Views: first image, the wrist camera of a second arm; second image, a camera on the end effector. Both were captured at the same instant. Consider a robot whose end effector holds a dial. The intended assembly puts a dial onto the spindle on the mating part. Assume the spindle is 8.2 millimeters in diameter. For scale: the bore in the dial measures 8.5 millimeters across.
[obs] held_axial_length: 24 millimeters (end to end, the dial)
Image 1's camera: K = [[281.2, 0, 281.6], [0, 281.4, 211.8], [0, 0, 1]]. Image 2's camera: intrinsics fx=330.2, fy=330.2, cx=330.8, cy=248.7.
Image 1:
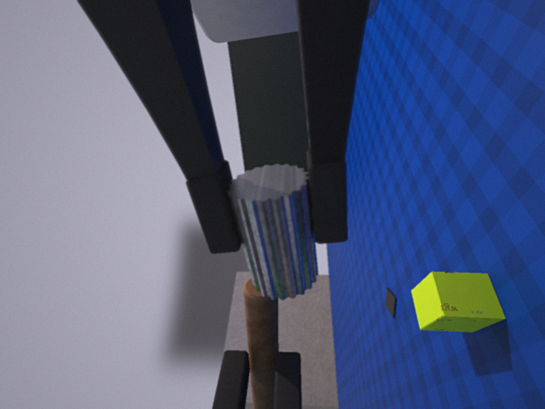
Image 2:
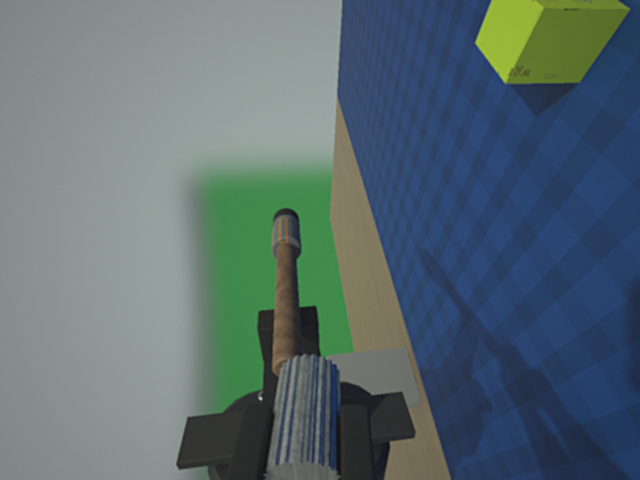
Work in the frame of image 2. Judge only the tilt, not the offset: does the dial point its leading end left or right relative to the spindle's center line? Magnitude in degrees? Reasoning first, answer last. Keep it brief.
Leading end at x=310, y=373
20 mm back along its center line: x=303, y=457
If it were straight, that would be at x=316, y=452
The difference has a component of 13.1 px left
At about 4.92 px/mm, that's 13.1 / 4.92 = 2.7 mm
Its back end leans asin(2.7 / 20) = 8° that way, so its leading end points right
=> 8° right
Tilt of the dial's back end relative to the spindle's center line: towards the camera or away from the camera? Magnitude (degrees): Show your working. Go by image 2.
Leading end at x=310, y=373
20 mm back along its center line: x=303, y=457
If it were straight, that would be at x=316, y=452
The difference has a component of 5.0 px away from the camera
At about 2.84 px/mm, that's 5.0 / 2.84 = 1.8 mm
Its back end leans asin(1.8 / 20) = 5° that way, so its leading end points towards the camera
=> 5° away
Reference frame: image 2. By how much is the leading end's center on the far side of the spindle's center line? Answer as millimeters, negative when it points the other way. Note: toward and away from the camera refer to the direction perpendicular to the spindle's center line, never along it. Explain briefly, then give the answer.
Image 2: leading end at x=310, y=373, spindle at x=288, y=369
Image 1: leading end at x=285, y=273, spindle at x=260, y=285
Let g be the gap along the axis, d the offset away from image 2's camera, and s the offset to the right in image 2
s ≈ 5.6 mm
In image 2 it looks 1.5 mm out along the axis: 0.75 g + 0.67 d - 0.03 s = 1.5
In image 1 it looks 2.2 mm out along the axis: 0.75 g - 0.66 d - 0.1 s = 2.2
Solving: g = 3.0 mm, d = -0.8 mm
=> -0.8
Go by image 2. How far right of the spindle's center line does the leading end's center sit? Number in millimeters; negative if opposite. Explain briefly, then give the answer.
Leading end at x=310, y=373, spindle at x=288, y=369
Gap along the axis ≈ 2.9 mm
Pushed straight on, it lands at x=309, y=364
Its miss has a component of 21.5 px right
Scale that way ≈ 3.82 px/mm
Offset = 21.5 / 3.82 = 5.6 mm
=> +5.6
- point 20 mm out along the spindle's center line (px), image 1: x=257, y=208
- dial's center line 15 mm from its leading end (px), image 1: x=275, y=220
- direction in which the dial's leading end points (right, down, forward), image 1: [0.14, 0.84, 0.52]
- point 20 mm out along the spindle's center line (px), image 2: x=288, y=444
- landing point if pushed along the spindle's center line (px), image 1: x=284, y=283
